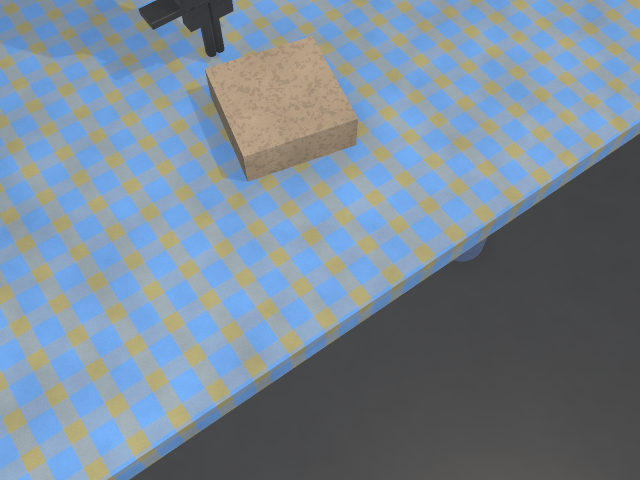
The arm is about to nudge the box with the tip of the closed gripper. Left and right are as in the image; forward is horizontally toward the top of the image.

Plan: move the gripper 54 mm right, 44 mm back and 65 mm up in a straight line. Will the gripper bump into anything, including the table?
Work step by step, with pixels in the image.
Path of the gripper's tip: (215, 50) to (277, 30)
Height above the table: 8 mm to 72 mm
Nothing is in the way.
Answer: No.
